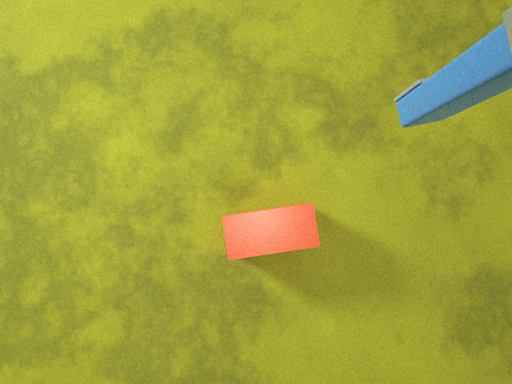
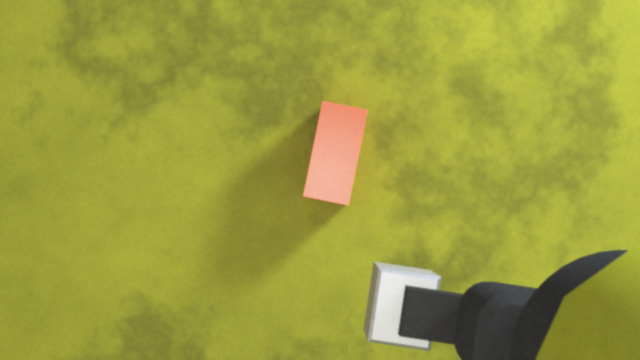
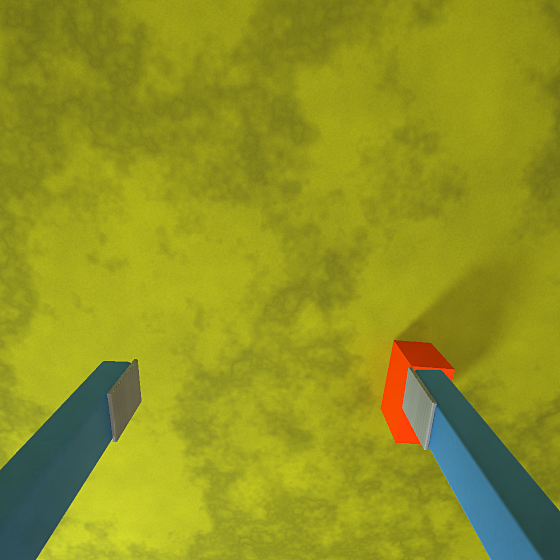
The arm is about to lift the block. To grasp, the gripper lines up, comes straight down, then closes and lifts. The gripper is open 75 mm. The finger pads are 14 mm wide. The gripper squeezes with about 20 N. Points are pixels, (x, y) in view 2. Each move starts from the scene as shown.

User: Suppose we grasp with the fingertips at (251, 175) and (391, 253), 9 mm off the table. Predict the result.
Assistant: It slips out as the fingers close.

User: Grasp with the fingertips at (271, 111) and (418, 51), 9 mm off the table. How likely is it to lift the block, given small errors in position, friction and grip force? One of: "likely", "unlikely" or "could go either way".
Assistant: unlikely

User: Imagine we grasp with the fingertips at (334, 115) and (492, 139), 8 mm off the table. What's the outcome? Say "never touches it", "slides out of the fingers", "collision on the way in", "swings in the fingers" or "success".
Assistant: collision on the way in

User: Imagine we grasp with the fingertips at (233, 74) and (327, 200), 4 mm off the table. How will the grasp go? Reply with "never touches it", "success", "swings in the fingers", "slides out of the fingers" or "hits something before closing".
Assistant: hits something before closing

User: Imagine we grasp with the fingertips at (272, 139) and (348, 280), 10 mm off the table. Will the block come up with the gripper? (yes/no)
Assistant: no

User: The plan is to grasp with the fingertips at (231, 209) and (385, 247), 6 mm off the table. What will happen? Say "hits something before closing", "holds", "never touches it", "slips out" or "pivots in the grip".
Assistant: never touches it
